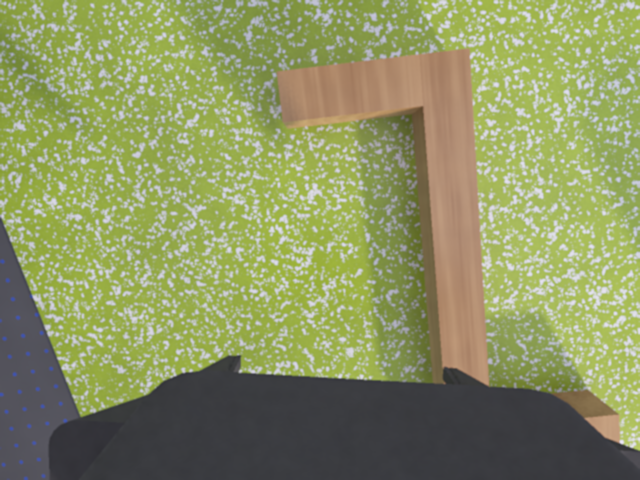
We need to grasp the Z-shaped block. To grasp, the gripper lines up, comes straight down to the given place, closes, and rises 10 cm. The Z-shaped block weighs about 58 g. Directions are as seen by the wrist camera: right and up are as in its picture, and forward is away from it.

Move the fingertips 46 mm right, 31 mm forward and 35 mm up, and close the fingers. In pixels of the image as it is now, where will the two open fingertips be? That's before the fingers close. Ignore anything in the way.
(364, 257) and (530, 266)

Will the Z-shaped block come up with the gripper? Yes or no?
Yes
